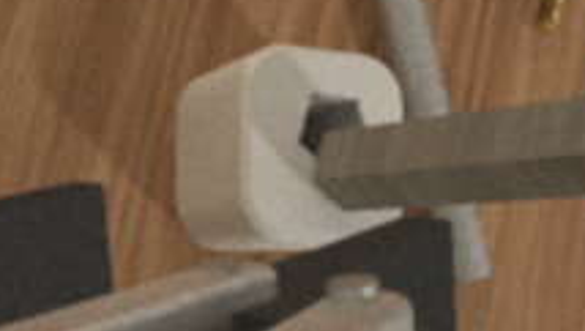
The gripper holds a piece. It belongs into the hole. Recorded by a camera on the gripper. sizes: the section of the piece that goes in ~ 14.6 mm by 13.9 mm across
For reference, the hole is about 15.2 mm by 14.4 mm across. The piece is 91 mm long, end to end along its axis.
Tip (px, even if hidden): (341, 169)
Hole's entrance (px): (336, 132)
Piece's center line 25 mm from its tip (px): (440, 158)
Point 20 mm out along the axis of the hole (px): (397, 115)
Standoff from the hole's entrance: 2 mm
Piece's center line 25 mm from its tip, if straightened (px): (421, 151)
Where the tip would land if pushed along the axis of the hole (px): (336, 170)

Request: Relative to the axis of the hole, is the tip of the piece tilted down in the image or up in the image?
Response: Up

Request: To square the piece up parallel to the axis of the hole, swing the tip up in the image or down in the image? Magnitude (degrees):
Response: 4 degrees down

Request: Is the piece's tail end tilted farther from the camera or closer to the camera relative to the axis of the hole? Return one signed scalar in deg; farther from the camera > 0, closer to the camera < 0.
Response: 8

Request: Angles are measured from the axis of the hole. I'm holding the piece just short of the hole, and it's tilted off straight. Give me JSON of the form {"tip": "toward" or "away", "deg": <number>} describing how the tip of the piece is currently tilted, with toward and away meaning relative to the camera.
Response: {"tip": "toward", "deg": 8}

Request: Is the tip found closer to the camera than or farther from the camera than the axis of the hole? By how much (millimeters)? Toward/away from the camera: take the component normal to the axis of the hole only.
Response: 2 mm closer

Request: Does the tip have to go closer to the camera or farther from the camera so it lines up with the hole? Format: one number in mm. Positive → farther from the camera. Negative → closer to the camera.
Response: 2
